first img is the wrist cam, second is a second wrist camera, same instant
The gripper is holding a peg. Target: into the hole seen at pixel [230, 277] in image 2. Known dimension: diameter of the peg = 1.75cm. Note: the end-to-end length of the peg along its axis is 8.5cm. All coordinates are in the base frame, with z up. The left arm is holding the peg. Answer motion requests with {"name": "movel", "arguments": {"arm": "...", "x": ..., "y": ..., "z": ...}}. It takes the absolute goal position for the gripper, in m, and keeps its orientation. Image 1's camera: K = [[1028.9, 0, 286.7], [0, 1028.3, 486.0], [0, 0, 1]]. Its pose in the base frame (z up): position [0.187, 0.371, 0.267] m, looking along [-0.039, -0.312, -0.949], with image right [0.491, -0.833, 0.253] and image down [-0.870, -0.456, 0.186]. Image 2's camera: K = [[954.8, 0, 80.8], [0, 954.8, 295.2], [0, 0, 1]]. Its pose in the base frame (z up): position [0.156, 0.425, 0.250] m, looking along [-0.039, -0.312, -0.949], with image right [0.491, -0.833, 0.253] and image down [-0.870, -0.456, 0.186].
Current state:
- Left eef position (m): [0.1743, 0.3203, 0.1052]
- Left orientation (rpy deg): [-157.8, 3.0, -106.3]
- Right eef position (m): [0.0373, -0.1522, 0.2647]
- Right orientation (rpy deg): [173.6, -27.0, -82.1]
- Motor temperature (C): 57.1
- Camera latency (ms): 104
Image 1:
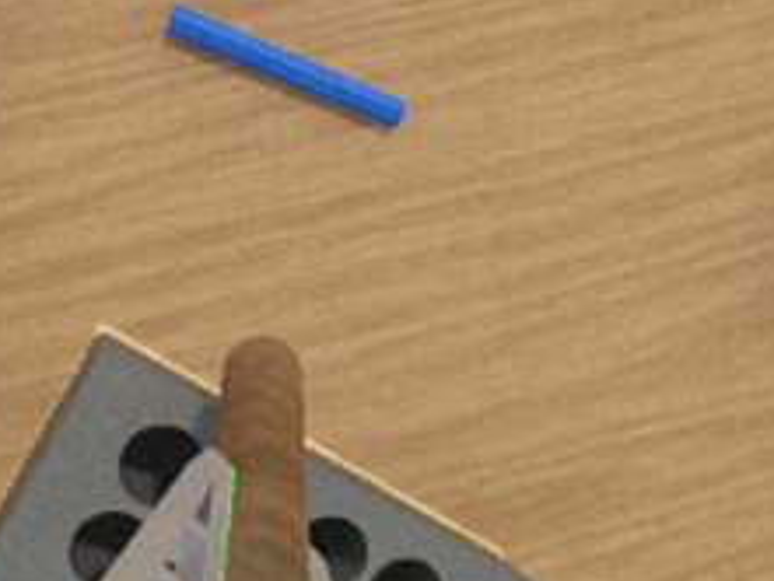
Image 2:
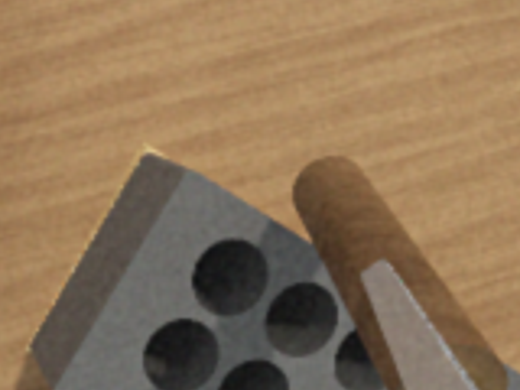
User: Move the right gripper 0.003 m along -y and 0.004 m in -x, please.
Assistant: {"name": "movel", "arguments": {"arm": "right", "x": 0.0333, "y": -0.1552, "z": 0.2647}}
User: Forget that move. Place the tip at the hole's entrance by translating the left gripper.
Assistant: {"name": "movel", "arguments": {"arm": "left", "x": 0.1452, "y": 0.3284, "z": 0.0990}}
